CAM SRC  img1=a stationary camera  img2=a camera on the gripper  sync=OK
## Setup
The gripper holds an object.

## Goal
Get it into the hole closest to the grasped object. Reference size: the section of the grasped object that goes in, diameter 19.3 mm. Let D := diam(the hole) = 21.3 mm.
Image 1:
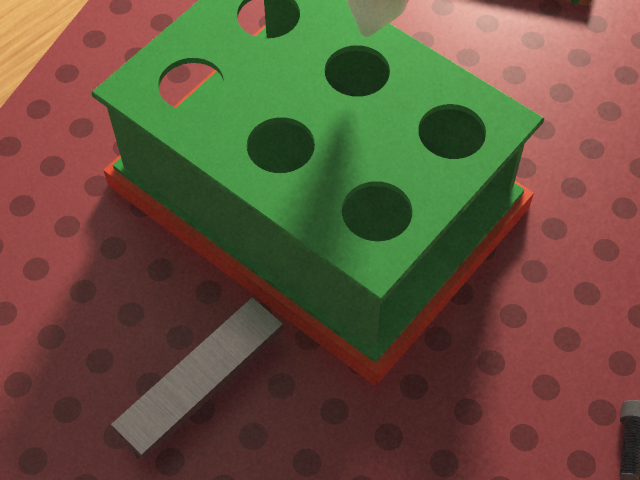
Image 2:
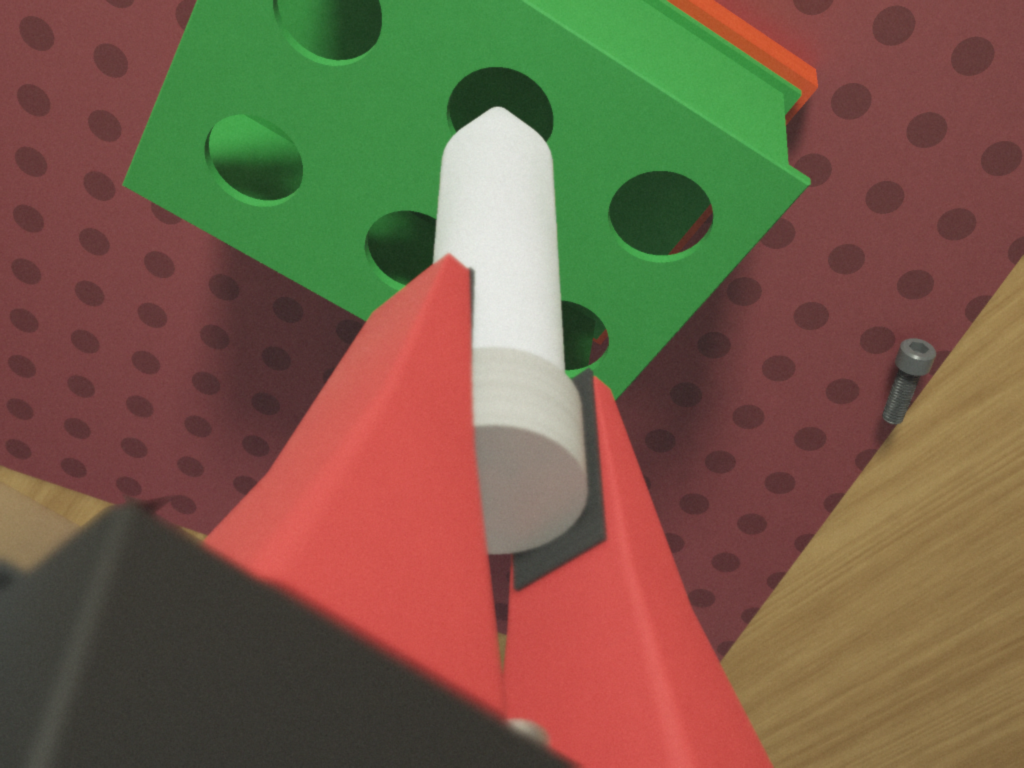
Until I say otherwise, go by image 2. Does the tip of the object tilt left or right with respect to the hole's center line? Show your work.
Tip at (497, 119)
50 mm back along its center line: (495, 281)
If it were straight, that would be at (443, 264)
The difference has a component of 55.1 px right
At about 6.66 px/mm, that's 55.1 / 6.66 = 8.3 mm
Its rear end leans asin(8.3 / 50) = 10° that way, so its tip points left
=> Left
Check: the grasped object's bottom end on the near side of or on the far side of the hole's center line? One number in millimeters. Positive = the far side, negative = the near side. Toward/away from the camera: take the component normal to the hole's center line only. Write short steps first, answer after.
Image 2: tip at (497, 119), hole at (499, 118)
Image 1: tip at (366, 30), hole at (357, 70)
Let g be the gap along the axis, d the offset away from image 2's camera, and s the offset to the right in image 2
s ≈ -0.3 mm
In image 2 it looks 0.2 mm out along the axis: 0.45 g + 0.89 d = 0.2
In image 1 it looks 12.7 mm out along the axis: 0.63 g - 0.7 d - 0.34 s = 12.7
Solving: g = 13.0 mm, d = -6.3 mm
=> -6.3
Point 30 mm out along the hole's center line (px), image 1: (359, 7)
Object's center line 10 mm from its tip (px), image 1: (372, 11)
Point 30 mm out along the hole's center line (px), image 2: (472, 192)
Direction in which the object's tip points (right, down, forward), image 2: [0.00, -0.66, 0.75]
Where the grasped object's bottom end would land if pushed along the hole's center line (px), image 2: (508, 89)
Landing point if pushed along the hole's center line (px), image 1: (365, 56)
